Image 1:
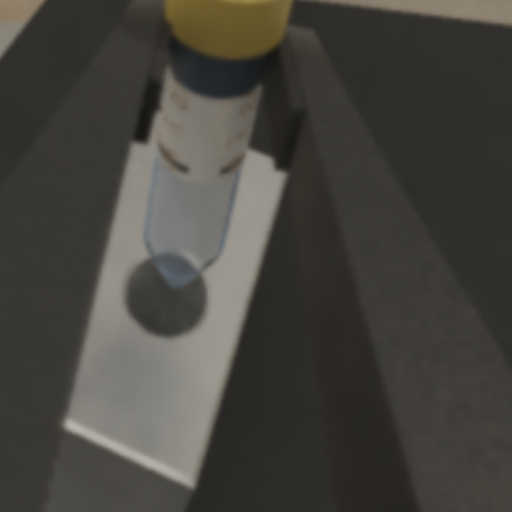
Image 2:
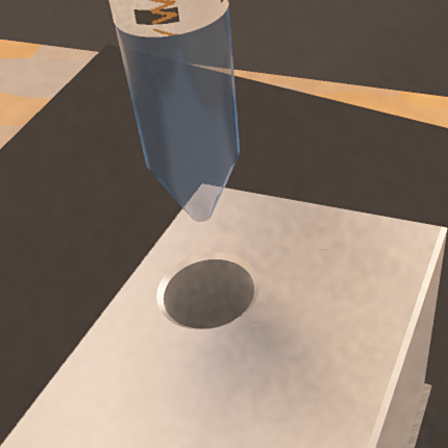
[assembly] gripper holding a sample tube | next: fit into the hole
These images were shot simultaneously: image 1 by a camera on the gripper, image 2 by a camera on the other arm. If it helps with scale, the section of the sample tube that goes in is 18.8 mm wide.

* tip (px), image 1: (176, 278)
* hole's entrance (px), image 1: (168, 290)
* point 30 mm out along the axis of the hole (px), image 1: (190, 220)
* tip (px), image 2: (201, 214)
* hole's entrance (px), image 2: (207, 288)
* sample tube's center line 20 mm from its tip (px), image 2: (190, 139)
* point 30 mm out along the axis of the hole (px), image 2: (181, 186)
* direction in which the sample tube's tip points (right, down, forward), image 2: [0.13, 0.70, 0.70]
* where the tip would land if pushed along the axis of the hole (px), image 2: (213, 267)
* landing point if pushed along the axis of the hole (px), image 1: (164, 316)
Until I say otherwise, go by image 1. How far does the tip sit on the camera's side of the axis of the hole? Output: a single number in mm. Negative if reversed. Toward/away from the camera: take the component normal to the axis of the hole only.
6.6
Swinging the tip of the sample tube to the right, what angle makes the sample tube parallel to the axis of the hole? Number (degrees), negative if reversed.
-5
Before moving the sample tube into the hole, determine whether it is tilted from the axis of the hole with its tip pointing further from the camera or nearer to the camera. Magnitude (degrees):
1° nearer
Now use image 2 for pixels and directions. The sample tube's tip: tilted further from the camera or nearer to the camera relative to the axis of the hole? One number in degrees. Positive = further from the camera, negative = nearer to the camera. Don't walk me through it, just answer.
4
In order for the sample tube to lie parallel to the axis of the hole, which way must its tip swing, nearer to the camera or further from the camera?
nearer
